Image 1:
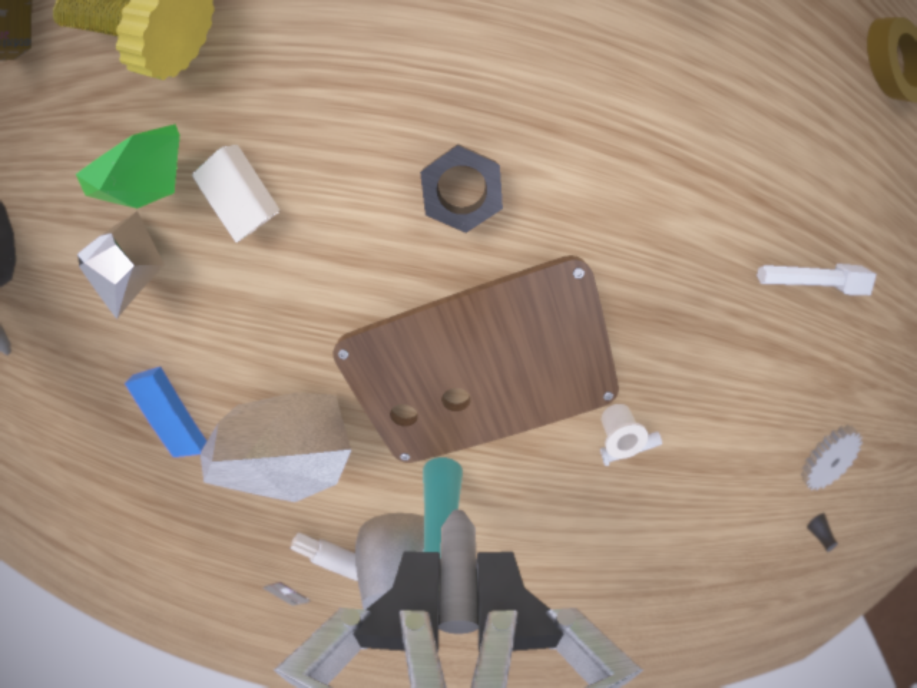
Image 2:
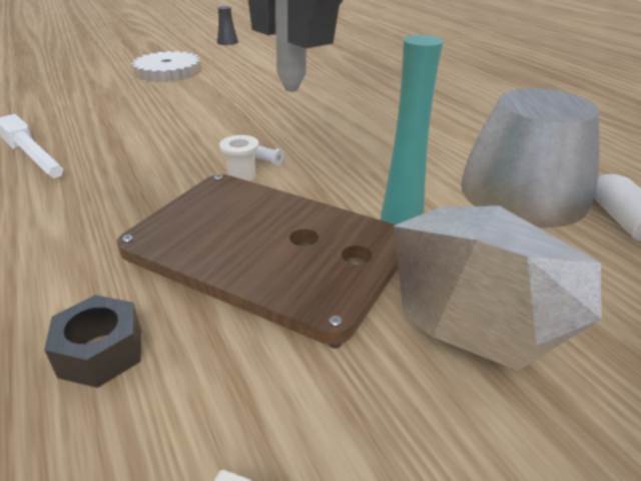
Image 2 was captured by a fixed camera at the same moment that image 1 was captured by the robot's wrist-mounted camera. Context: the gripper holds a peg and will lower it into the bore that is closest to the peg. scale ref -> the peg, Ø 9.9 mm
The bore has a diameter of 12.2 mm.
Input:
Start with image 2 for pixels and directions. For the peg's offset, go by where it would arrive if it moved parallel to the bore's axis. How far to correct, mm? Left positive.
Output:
-3.5 mm
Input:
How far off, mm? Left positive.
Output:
3.5 mm
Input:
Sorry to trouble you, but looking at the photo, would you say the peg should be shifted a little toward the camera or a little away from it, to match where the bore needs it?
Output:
away
